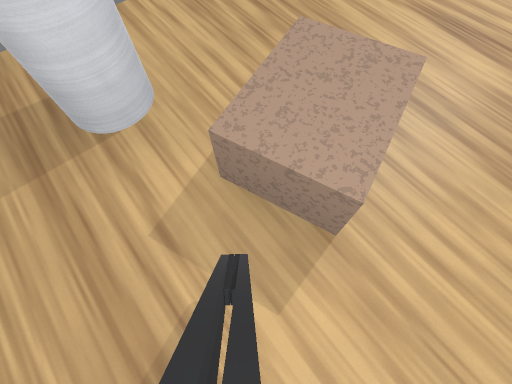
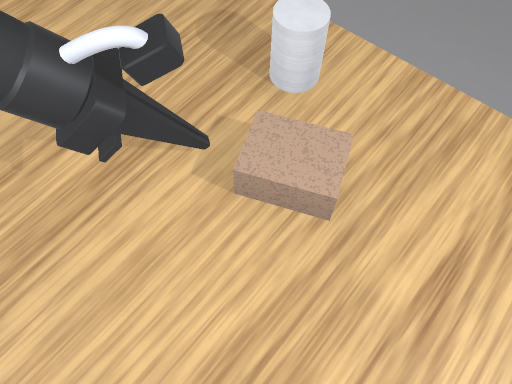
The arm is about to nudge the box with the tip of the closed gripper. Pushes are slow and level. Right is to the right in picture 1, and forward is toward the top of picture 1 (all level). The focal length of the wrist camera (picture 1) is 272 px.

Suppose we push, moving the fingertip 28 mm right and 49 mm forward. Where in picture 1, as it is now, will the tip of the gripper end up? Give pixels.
[292, 164]

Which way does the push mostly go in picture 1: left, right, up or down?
up

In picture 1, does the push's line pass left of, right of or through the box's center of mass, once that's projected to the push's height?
Through it

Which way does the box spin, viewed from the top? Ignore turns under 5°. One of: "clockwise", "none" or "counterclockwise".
none

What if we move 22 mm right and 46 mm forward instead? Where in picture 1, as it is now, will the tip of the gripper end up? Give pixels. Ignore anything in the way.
[281, 170]

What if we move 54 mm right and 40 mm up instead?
[402, 232]
